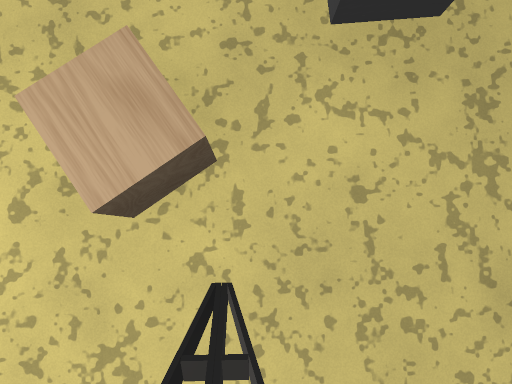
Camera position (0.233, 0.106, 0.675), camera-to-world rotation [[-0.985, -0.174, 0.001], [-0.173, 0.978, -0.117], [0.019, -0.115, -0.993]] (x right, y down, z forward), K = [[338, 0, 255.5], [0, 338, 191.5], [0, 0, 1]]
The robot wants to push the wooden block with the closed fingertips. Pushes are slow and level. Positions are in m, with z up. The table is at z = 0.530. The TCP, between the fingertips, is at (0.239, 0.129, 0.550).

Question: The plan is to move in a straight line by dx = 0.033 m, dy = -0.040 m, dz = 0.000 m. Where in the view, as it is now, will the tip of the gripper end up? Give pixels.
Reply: (154, 167)

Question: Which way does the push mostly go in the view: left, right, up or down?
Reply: up

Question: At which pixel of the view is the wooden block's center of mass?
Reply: (130, 133)

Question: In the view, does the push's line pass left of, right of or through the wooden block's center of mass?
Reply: Through it

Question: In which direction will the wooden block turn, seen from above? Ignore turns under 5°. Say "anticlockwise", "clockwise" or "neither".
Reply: neither

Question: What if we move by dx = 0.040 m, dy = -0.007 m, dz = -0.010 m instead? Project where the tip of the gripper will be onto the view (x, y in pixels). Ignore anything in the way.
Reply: (128, 249)

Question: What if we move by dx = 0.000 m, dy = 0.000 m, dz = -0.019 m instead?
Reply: (224, 282)

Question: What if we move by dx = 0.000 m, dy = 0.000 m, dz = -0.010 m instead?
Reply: (224, 286)
